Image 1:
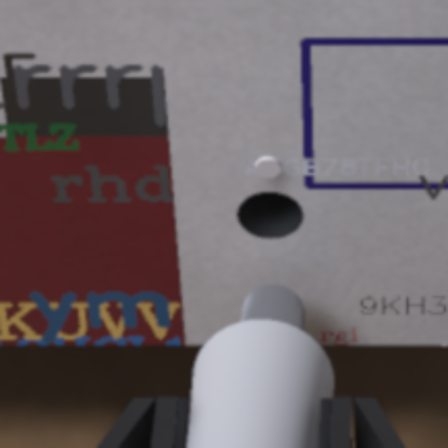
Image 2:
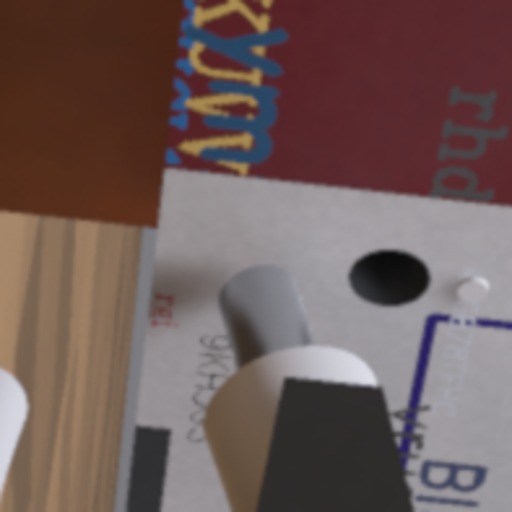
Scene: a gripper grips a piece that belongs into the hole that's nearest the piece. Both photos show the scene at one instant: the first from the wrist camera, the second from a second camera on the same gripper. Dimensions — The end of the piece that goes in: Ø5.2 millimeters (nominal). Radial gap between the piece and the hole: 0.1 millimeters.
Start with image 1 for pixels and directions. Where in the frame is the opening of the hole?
(270, 215)
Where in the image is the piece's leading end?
(274, 310)
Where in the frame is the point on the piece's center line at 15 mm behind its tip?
(257, 421)
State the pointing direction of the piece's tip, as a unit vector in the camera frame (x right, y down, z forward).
[0.03, -0.33, 0.94]
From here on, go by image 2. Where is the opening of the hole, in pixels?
(389, 278)
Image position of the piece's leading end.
(257, 292)
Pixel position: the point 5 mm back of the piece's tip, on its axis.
(273, 350)
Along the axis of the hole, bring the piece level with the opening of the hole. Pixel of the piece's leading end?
(259, 265)
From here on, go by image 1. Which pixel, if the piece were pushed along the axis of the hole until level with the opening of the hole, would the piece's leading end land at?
(275, 288)
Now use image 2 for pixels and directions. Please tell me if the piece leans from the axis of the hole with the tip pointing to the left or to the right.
left
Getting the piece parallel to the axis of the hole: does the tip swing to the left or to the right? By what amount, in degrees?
right, 16°
